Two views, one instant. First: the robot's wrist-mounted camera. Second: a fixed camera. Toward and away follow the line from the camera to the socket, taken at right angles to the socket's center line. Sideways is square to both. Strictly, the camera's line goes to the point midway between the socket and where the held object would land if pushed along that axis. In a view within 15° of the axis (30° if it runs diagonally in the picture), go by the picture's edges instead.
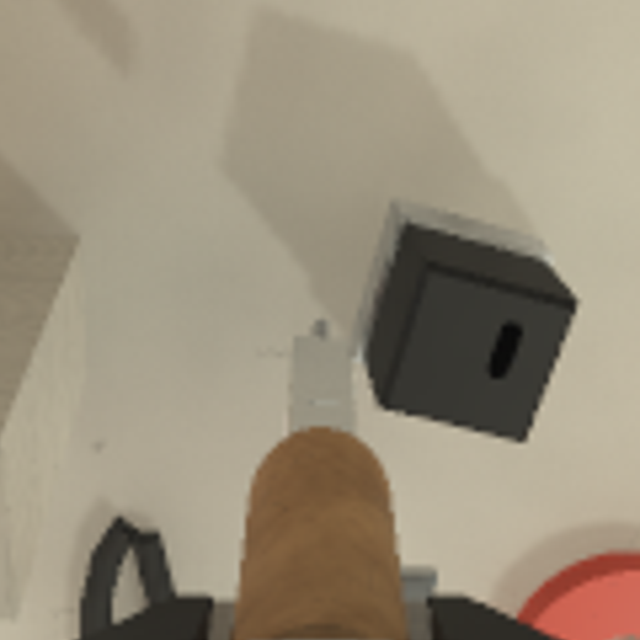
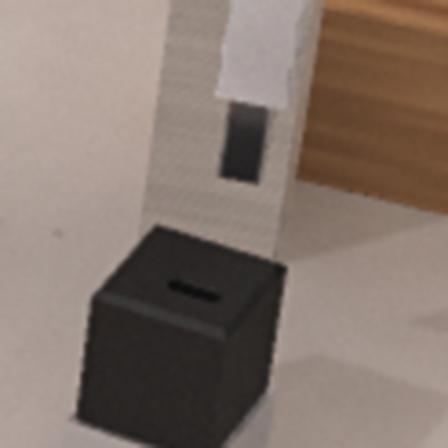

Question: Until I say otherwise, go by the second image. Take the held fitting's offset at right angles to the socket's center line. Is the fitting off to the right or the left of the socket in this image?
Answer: The right
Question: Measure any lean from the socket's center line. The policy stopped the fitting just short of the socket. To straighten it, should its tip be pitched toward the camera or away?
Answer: Its tip should be pitched away from the camera.
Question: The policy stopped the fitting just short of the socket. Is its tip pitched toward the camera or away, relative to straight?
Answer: Its tip is pitched toward the camera.
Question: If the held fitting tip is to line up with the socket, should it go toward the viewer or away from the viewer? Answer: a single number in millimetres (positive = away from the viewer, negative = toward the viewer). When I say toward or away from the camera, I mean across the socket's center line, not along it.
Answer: -28.7
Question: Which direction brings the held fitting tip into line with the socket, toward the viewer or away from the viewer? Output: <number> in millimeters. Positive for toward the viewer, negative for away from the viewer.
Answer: 28.7
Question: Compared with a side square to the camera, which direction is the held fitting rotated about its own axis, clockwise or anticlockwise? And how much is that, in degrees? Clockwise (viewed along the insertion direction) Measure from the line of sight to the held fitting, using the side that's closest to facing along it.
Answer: Can't tell exactly from this view: somewhere between 29° clockwise and 4° anticlockwise. I'd look again from closer, or from another side.
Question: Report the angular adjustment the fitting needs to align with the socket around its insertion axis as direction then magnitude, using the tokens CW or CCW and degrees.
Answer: CW 13
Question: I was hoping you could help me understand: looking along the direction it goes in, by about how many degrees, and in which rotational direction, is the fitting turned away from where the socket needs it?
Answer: 13° counterclockwise
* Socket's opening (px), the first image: (505, 350)
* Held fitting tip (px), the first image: (319, 343)
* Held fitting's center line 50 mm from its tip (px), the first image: (319, 477)
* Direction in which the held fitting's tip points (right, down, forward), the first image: [0.00, -0.51, 0.86]
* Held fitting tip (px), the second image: (239, 178)
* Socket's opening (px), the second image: (194, 290)
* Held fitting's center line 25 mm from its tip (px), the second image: (262, 42)
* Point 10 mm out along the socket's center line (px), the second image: (201, 238)
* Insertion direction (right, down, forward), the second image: [-0.02, 0.75, 0.67]
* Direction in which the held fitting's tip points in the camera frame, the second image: [-0.05, 0.78, 0.62]
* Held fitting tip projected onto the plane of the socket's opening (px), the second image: (236, 200)
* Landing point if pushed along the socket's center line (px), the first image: (318, 335)
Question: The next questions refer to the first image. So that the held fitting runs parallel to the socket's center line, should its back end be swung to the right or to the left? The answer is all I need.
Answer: Right
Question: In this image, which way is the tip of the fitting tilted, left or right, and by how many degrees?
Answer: Right, 3 degrees
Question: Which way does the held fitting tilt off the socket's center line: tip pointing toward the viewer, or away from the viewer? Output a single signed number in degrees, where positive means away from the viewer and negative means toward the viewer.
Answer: 2
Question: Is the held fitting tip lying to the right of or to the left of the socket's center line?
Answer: Left
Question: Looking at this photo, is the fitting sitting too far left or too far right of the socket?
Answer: It's sitting too far left.
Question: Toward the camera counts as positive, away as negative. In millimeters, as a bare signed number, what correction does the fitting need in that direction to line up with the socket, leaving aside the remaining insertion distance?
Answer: -14.0
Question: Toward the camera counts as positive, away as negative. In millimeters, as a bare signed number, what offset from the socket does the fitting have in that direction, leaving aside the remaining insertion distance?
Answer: 14.0
